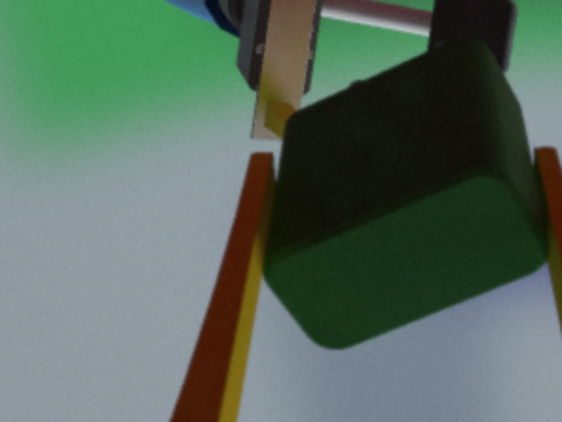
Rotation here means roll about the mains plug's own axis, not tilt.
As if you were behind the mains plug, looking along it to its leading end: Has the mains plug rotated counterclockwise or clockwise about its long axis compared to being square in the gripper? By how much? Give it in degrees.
27 deg counterclockwise
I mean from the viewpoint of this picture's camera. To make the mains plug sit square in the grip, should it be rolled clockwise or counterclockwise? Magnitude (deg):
27 deg clockwise
